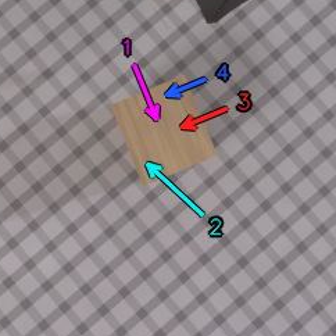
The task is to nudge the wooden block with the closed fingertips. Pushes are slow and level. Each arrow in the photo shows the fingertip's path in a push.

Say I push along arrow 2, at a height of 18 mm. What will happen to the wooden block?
It slides, and turns clockwise by about 25° (seen from above).
